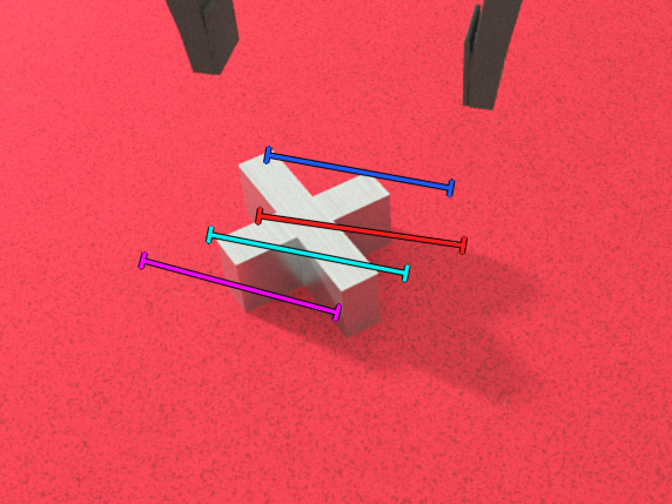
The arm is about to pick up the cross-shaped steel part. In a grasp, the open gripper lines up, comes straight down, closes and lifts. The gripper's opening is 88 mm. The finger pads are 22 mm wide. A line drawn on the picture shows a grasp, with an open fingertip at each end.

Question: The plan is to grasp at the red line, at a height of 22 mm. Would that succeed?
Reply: No
